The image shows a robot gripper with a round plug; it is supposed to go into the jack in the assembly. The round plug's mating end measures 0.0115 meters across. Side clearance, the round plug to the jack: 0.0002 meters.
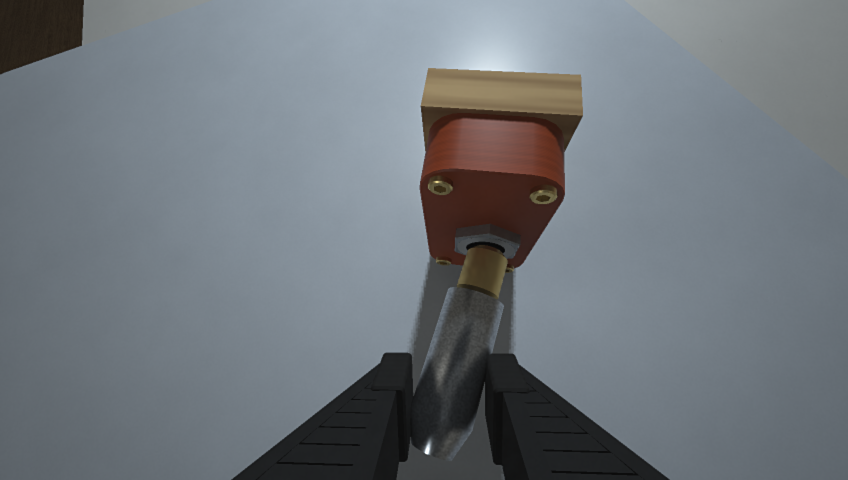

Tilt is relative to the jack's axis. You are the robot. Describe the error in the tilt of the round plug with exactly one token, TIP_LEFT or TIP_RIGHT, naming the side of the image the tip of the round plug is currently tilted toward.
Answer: TIP_RIGHT

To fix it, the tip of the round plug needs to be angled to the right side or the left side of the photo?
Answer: It needs to be angled to the left side.

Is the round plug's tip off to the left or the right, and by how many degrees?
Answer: The right, 11°

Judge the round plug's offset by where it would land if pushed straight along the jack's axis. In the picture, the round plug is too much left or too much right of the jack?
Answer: Too much right

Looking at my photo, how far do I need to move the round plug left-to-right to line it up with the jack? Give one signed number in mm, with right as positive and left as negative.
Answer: -1.0 mm

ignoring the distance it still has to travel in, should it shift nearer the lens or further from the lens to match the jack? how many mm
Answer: further from the lens, 7.9 mm

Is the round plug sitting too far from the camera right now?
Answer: No

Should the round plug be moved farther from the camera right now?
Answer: Yes
